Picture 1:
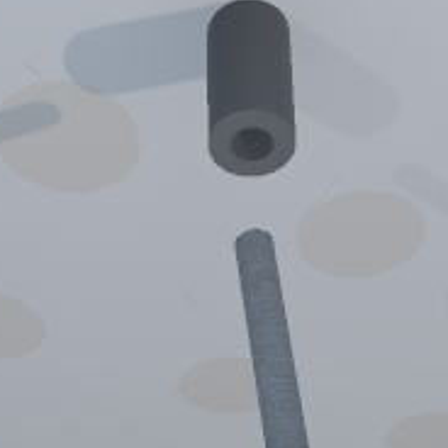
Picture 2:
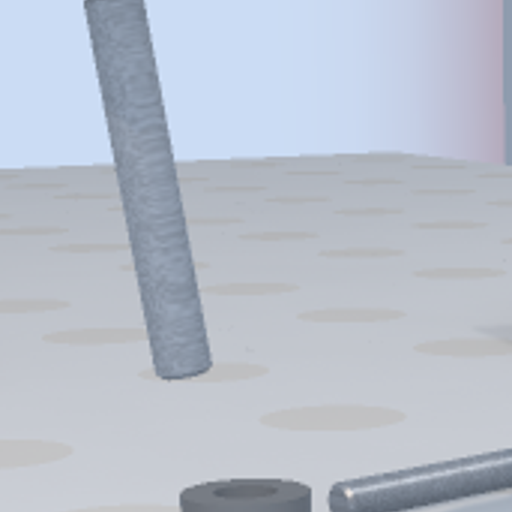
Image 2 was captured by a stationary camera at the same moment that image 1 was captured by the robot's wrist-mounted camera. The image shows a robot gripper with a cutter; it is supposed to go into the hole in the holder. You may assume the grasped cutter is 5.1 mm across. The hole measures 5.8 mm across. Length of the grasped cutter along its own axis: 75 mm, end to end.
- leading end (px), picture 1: (253,238)
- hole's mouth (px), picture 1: (251,144)
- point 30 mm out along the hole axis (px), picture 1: (258,333)
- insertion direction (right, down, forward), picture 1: [-0.02, -0.88, 0.47]
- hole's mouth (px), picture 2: (245,491)
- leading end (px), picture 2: (185,374)
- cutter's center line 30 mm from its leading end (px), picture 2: (120,36)
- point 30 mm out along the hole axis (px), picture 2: (232,150)
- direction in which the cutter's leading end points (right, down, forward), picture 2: [0.14, 0.96, 0.25]
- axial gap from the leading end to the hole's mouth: 10 mm
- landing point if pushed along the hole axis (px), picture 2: (189,483)
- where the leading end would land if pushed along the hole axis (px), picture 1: (251,182)

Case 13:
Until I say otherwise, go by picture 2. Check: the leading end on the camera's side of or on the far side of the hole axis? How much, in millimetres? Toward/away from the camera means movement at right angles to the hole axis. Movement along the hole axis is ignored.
far side, 5 mm

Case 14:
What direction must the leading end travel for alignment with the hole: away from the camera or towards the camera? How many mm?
towards, 5 mm

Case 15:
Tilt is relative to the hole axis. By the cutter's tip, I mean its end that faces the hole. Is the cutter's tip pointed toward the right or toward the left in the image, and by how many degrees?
Toward the right, 8°

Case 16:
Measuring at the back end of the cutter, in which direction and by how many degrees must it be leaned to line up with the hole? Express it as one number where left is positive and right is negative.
-8°

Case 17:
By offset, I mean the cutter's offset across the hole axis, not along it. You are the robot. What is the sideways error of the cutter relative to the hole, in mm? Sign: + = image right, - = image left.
-5 mm

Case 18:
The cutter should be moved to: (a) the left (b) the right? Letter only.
b
